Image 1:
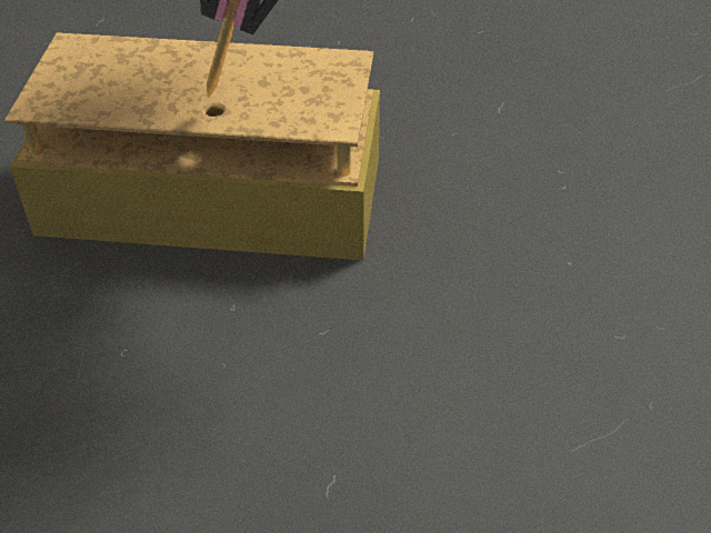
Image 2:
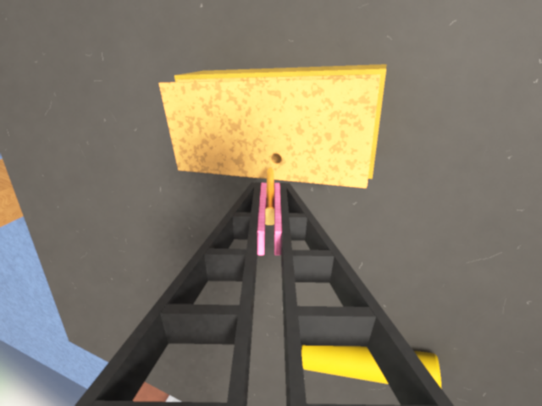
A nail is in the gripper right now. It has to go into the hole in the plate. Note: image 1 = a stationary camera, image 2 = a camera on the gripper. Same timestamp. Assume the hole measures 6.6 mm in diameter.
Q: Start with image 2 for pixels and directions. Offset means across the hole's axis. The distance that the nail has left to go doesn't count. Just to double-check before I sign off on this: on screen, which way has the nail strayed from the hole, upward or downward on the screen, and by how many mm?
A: Downward, 2.5 mm
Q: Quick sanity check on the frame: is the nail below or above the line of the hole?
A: Below
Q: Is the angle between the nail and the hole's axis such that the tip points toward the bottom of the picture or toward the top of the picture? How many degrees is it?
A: 0°
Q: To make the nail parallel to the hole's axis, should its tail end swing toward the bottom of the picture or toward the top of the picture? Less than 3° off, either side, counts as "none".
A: none
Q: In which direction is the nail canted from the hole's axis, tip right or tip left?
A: Left
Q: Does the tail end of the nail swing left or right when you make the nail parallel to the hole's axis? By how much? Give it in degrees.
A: 19° left
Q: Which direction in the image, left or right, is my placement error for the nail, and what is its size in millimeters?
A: Left, 0.7 mm
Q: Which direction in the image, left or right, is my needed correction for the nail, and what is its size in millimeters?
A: Right, 0.7 mm
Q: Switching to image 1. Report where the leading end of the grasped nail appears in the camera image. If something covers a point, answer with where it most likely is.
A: (208, 97)
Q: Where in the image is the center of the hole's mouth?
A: (214, 109)
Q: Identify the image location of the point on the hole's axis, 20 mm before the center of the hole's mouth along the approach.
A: (207, 62)
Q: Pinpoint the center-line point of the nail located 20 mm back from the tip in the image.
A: (220, 53)
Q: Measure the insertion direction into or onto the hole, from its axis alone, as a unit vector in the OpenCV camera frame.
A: [0.00, 0.69, 0.72]
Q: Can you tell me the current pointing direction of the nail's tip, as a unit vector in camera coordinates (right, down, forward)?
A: [-0.32, 0.61, 0.72]
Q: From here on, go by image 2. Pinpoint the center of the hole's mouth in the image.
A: (275, 159)
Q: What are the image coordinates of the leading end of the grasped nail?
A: (270, 167)
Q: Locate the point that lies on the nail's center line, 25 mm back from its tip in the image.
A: (270, 186)
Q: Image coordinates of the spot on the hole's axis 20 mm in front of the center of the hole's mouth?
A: (263, 171)
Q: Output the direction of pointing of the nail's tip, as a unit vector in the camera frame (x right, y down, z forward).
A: [0.01, -0.50, 0.86]
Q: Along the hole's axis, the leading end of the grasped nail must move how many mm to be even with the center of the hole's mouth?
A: 7.1 mm
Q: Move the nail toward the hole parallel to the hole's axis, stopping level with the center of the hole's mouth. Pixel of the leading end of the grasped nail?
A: (274, 163)
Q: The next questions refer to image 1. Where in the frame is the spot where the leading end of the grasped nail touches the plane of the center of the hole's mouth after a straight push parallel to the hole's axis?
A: (210, 113)
